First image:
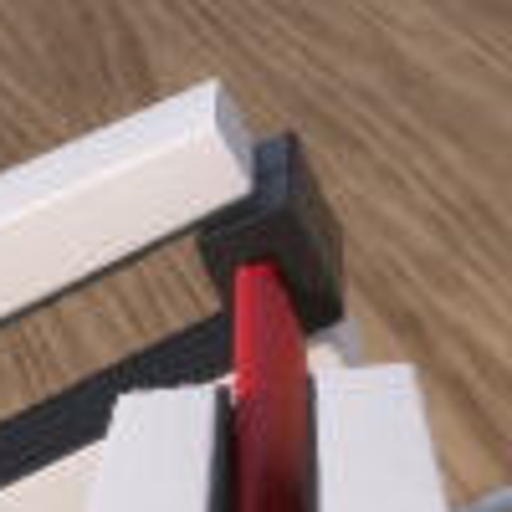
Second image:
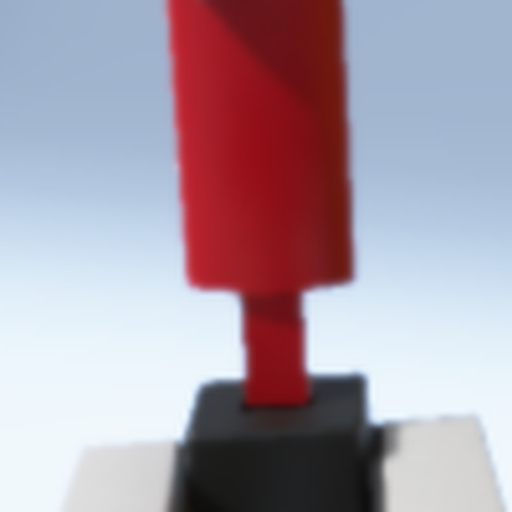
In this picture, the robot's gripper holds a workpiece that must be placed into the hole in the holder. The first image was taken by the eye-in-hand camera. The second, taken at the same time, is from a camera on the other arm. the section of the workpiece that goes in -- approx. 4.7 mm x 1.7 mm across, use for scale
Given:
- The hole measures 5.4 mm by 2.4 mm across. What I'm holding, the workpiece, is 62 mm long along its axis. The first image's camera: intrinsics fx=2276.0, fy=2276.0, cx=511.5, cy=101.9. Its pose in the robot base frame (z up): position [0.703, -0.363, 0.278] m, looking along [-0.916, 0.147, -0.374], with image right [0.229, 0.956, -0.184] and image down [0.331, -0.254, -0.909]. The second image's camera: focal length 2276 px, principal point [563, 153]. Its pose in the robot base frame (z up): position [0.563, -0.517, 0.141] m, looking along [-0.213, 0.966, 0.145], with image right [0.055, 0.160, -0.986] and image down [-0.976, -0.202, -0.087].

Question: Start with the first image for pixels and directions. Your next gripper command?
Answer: It's lined up and straight, so push it straight in.
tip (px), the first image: [271, 283]
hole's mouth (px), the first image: [271, 282]
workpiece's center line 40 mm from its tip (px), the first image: [276, 483]
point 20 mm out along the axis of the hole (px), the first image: [268, 366]
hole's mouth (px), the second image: [277, 402]
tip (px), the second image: [277, 399]
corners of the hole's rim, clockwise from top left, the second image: [243, 397], [313, 393], [311, 406], [240, 410]
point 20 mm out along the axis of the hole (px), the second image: [253, 151]
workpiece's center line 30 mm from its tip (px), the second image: [256, 14]
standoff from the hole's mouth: 0.02 cm
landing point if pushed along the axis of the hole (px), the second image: [278, 402]
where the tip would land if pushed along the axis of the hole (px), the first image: [271, 283]

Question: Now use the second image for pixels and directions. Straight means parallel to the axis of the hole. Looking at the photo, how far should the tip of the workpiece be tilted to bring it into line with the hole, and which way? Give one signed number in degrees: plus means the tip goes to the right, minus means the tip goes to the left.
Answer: 2°

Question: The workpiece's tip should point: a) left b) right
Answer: b
